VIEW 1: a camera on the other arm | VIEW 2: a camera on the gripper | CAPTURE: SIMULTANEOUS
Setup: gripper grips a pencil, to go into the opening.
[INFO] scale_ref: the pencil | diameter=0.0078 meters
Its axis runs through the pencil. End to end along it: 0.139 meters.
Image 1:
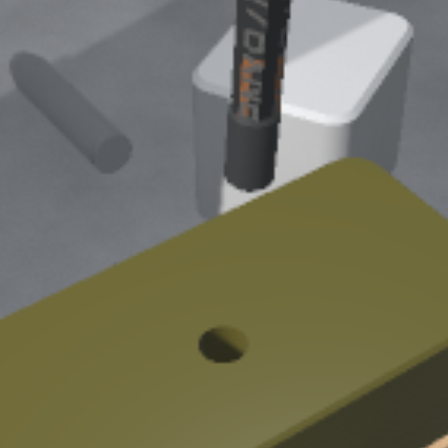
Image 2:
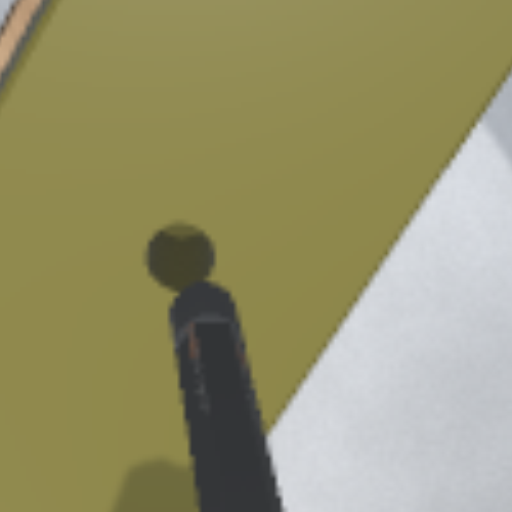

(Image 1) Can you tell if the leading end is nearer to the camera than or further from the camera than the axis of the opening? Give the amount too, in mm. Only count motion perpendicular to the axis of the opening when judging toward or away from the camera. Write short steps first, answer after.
Image 1: leading end at (248, 179), opening at (223, 344)
Image 2: leading end at (202, 312), opening at (180, 257)
Let g be the gap along the axis, d the offset away from image 1's camera, and s the offset to the right in image 1
s ≈ 4.3 mm
In image 1 it looks 25.5 mm out along the axis: 0.69 g + 0.72 d - 0.01 s = 25.5
In image 2 it looks 6.0 mm out along the axis: 0.3 g - 0.86 d - 0.41 s = 6.0
Solving: g = 34.0 mm, d = 2.8 mm
Final answer: further, 2.8 mm
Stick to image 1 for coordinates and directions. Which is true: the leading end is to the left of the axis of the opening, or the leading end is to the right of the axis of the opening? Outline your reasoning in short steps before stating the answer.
Leading end at (248, 179), opening at (223, 344)
Gap along the axis ≈ 34.3 mm
Pushed straight in, it lands at (247, 333)
Its miss has a component of 24.3 px to the right
Scale that way ≈ 5.6 px/mm
Offset = 24.3 / 5.6 = 4.3 mm
Final answer: right
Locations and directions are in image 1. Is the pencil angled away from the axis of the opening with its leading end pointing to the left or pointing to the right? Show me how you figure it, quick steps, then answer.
Leading end at (248, 179)
20 mm back along its center line: (258, 68)
If it were straight, that would be at (249, 67)
The difference has a component of 8.7 px to the right
At about 7.01 px/mm, that's 8.7 / 7.01 = 1.2 mm
Its tail end leans asin(1.2 / 20) = 3° that way, so its leading end points to the left
Final answer: left
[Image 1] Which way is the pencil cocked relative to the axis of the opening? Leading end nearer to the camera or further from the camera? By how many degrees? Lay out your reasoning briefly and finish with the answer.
If it were straight, the pencil would be seen about 51° from end-on
It's seen about 51° from end-on
Its tail end leans 51 - 51 = 0°
Final answer: 0 degrees
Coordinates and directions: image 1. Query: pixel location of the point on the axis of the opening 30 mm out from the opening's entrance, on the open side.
(221, 212)
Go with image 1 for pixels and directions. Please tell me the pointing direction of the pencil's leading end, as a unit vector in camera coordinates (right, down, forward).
[-0.05, 0.61, 0.79]
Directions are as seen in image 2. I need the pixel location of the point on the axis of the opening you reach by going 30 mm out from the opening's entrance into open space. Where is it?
(177, 335)
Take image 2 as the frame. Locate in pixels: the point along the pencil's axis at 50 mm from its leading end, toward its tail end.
(235, 478)
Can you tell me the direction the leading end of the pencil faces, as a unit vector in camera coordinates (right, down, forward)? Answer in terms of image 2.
[-0.06, -0.52, 0.85]
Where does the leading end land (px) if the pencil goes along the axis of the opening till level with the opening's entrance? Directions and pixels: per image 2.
(202, 225)
